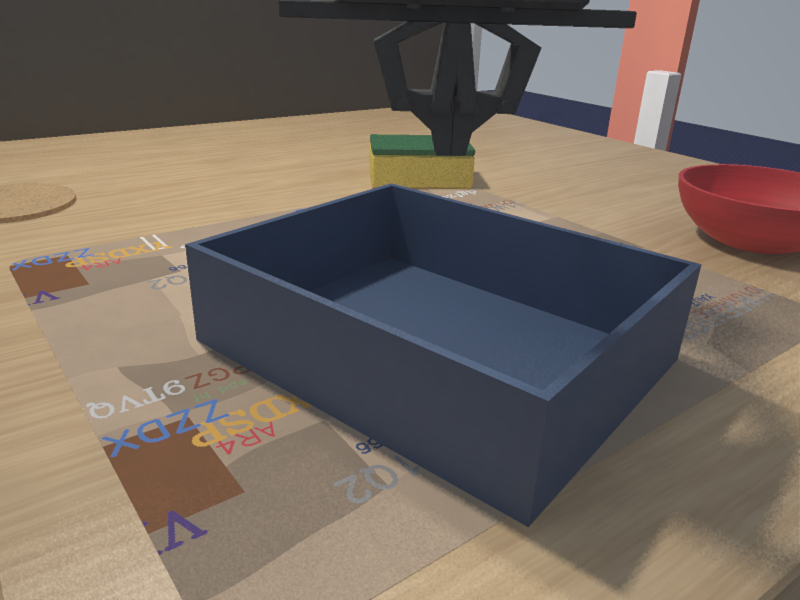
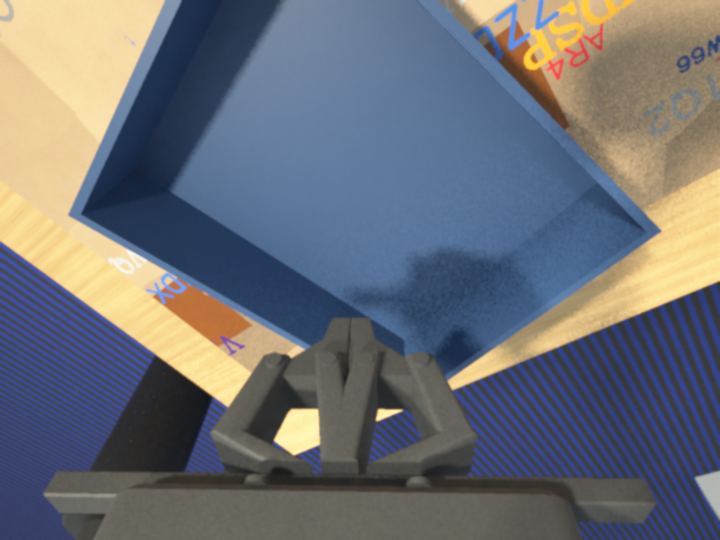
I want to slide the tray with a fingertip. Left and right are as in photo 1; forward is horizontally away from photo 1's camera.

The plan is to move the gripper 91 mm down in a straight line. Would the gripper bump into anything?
No
